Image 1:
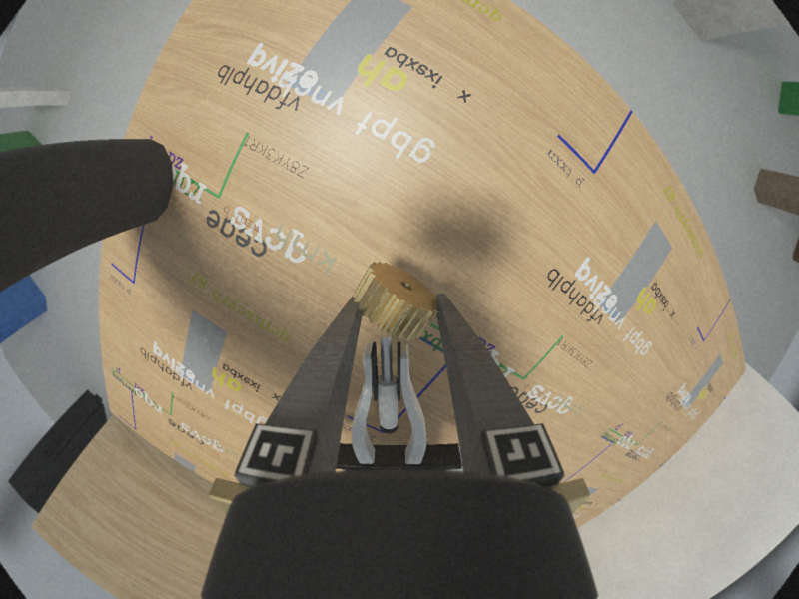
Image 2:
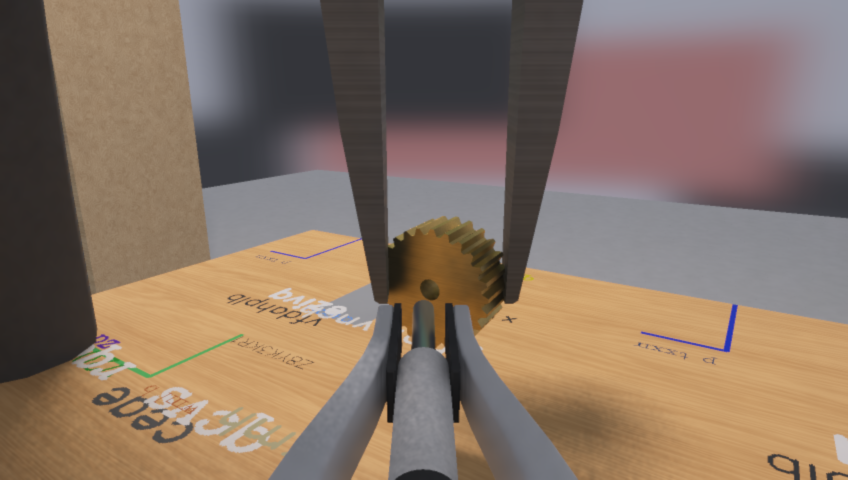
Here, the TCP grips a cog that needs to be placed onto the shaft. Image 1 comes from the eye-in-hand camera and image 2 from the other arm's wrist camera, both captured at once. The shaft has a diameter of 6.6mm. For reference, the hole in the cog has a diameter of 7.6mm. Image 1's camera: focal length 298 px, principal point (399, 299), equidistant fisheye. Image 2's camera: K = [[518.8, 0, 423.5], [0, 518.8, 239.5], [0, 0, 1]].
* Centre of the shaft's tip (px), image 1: (385, 334)
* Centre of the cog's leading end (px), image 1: (389, 312)
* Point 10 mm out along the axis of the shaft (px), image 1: (385, 319)
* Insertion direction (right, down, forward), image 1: [0.00, 0.90, 0.44]
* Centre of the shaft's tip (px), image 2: (423, 309)
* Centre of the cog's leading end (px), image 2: (429, 289)
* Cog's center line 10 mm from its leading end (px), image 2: (443, 280)
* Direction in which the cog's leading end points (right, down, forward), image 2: [-0.50, 0.26, -0.82]
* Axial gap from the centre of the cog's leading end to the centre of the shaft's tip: 14.2 mm
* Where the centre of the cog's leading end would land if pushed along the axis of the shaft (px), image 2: (430, 308)
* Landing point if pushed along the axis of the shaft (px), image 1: (389, 335)

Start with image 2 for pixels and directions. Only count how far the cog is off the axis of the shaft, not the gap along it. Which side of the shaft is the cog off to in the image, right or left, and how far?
Right, 2.1 mm

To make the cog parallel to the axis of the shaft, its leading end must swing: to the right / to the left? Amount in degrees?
30 degrees right

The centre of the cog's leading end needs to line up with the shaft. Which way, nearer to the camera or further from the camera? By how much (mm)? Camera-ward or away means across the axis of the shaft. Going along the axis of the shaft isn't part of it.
0.4 mm further
